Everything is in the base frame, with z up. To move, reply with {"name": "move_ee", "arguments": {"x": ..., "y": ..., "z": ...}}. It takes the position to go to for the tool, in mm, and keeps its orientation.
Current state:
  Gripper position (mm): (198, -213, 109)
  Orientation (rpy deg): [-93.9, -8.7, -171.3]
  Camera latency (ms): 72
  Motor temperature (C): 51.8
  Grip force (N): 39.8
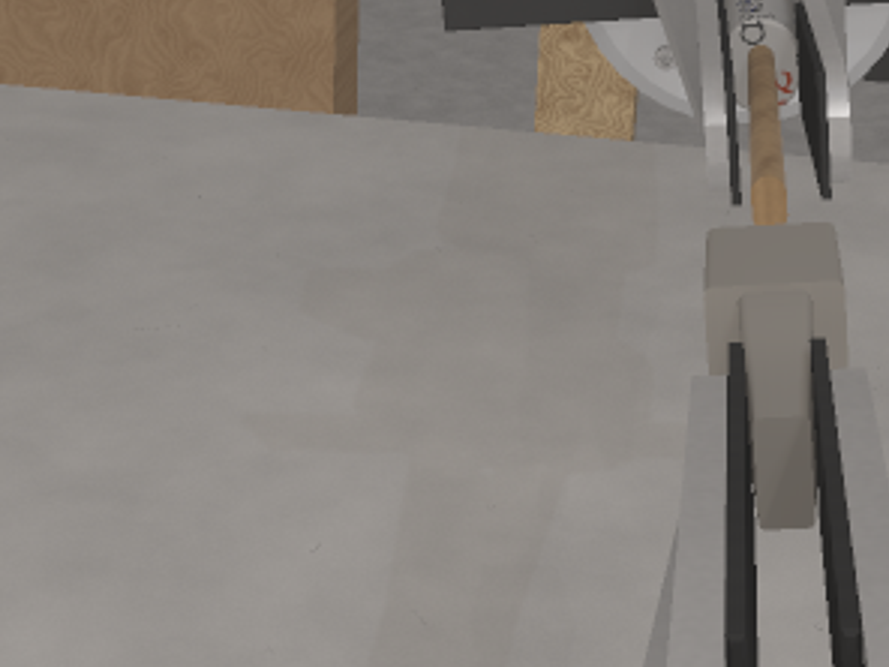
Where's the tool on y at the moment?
-213 mm
